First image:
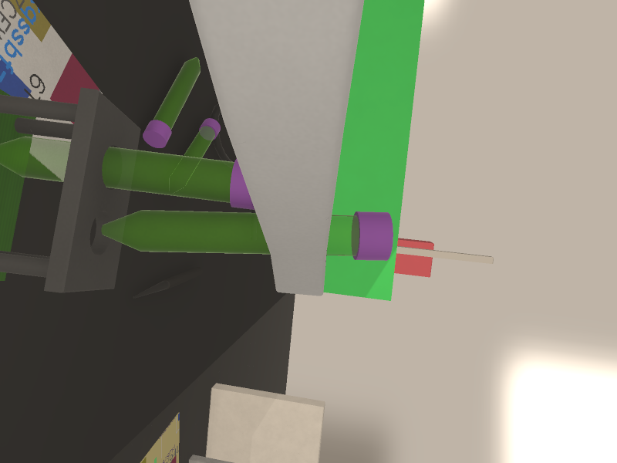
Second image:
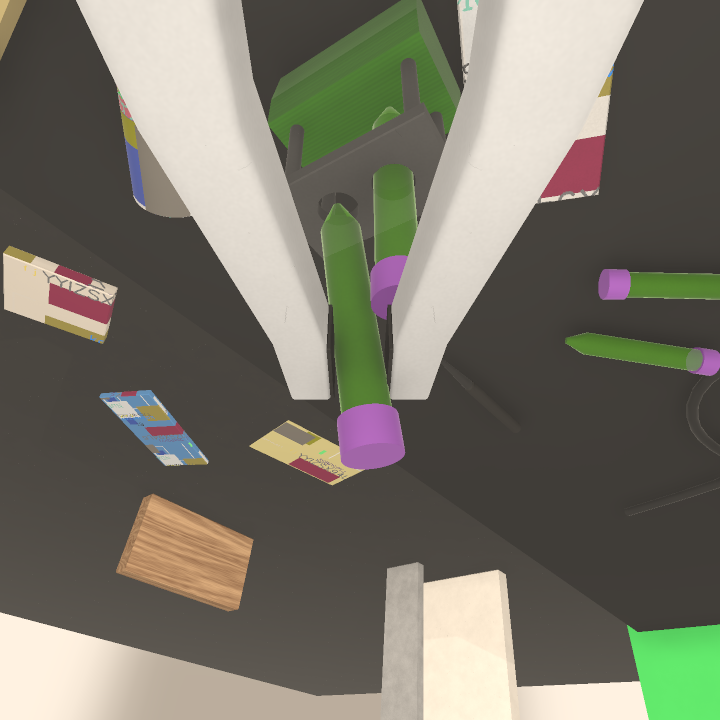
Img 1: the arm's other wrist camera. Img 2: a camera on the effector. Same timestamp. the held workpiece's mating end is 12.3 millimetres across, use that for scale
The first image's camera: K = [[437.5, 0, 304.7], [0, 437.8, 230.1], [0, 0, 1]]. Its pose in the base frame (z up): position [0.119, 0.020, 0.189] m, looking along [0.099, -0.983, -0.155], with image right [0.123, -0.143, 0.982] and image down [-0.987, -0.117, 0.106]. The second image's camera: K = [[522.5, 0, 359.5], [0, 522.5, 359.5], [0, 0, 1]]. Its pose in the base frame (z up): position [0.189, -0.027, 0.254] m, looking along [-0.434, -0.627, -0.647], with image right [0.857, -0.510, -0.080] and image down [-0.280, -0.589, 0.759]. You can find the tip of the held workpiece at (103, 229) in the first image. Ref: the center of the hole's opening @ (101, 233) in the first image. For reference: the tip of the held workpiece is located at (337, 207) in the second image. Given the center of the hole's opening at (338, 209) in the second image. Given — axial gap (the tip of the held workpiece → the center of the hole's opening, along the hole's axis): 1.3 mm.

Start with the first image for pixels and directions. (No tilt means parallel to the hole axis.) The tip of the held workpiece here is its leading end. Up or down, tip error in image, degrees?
Down 6°
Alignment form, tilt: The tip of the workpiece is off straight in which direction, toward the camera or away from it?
The tip is off straight by 4° toward the camera.
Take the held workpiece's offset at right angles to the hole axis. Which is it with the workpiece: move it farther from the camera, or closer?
Move it farther from the camera, 1.8 mm.
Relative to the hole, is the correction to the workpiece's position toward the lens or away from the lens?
Away from the lens
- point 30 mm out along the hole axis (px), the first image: (201, 245)
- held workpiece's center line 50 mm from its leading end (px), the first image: (274, 233)
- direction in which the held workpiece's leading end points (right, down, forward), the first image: [-1.00, -0.02, -0.07]
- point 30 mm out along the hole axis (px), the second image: (335, 280)
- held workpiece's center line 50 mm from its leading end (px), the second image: (355, 335)
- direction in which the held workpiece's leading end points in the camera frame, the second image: [-0.12, -0.83, 0.54]
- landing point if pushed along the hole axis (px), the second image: (337, 204)
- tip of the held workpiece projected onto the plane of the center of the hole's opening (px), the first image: (99, 229)
